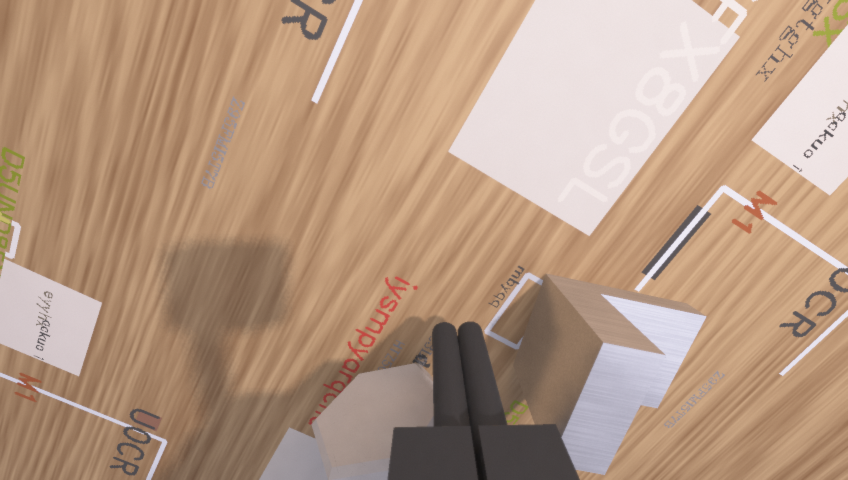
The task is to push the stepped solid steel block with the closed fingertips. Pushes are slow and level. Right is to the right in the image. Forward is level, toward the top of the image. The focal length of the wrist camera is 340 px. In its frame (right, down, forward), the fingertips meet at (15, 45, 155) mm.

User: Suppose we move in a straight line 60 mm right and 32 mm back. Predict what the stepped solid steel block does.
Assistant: It slides, and turns counterclockwise by about 35° (seen from above).
